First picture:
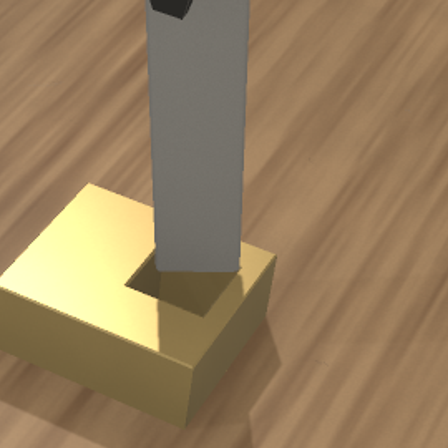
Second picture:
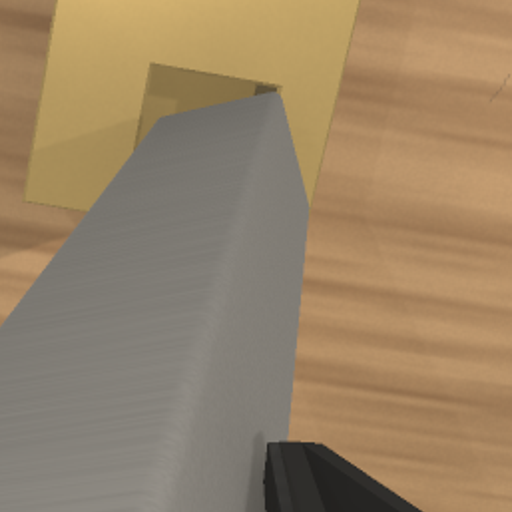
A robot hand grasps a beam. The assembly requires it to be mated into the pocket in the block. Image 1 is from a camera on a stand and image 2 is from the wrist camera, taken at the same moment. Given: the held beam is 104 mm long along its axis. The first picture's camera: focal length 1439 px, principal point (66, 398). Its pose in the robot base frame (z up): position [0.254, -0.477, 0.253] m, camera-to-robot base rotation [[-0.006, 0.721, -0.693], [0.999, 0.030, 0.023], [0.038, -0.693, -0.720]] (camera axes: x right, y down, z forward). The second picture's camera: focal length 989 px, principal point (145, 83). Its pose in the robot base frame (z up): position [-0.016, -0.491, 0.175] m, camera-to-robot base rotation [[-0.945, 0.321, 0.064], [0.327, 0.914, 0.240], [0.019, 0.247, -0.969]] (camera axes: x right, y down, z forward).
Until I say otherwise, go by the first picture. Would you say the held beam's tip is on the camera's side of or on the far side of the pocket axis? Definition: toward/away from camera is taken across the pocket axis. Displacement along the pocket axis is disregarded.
far side
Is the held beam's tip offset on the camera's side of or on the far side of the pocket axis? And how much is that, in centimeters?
0.33 cm to the far side
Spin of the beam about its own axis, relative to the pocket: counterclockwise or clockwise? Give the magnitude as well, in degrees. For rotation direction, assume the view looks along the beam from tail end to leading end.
26 deg counterclockwise
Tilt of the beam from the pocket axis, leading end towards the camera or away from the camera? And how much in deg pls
11 deg away
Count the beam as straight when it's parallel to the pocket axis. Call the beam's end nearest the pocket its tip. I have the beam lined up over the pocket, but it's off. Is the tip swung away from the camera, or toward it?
Away from the camera.
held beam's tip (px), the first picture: (198, 239)
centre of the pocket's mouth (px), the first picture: (183, 276)
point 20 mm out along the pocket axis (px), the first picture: (191, 212)
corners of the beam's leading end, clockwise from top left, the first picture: (157, 207), (239, 207), (239, 271), (155, 271)
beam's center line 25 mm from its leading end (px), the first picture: (198, 168)
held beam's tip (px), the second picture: (232, 166)
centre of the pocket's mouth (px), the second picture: (203, 137)
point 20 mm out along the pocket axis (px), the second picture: (213, 179)
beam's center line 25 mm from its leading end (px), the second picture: (211, 219)
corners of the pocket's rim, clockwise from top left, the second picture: (153, 66), (277, 88), (251, 206), (130, 185)
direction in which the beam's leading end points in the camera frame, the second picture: [0.19, -0.20, 0.96]
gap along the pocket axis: 0.94 cm
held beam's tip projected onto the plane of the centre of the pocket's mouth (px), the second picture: (226, 147)
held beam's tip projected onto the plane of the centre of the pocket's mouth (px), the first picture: (194, 268)
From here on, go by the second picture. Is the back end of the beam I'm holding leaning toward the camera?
Yes.
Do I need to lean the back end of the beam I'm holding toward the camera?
No.
